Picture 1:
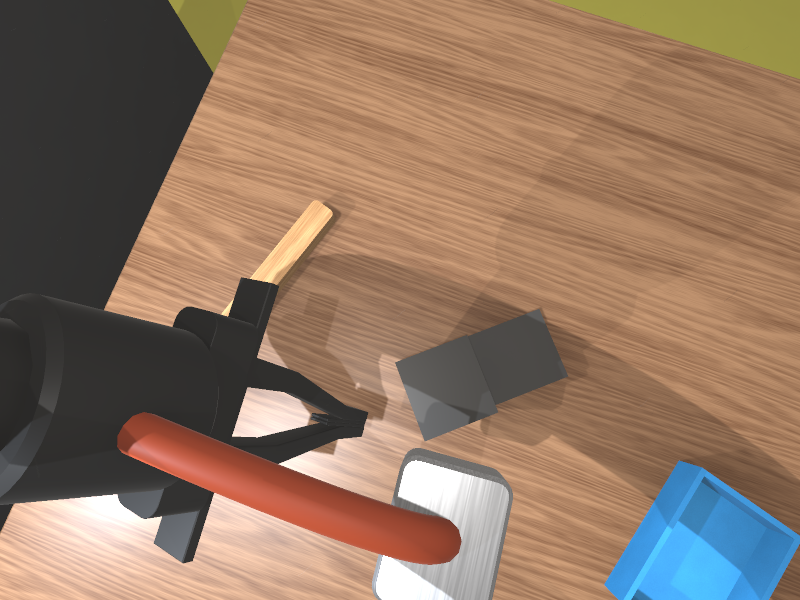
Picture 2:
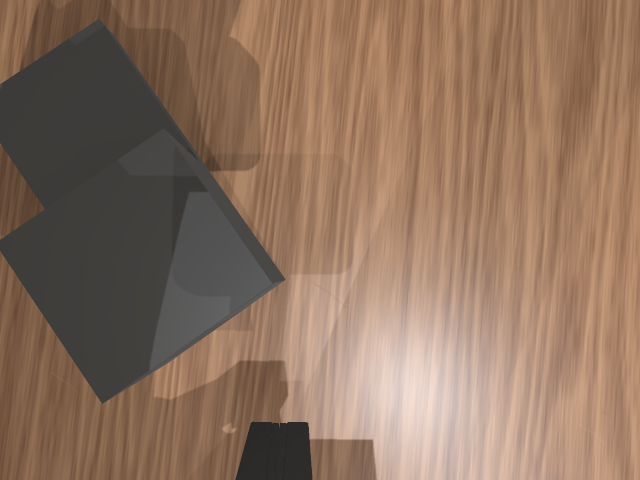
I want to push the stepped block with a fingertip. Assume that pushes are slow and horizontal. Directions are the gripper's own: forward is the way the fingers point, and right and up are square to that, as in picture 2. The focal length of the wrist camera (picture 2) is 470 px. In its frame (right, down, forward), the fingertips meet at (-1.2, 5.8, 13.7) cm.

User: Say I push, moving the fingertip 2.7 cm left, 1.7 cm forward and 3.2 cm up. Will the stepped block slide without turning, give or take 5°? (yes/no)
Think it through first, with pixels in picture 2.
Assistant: The push goes from (280, 438) to (190, 310).
In picture 2, it goes mostly up.
The center of mass is at (146, 228). Projected to the push's height, it's at (129, 224).
The push's line passes through the center of mass.
Pushing up, through the center of mass, slides it with almost no turn.
Answer: yes
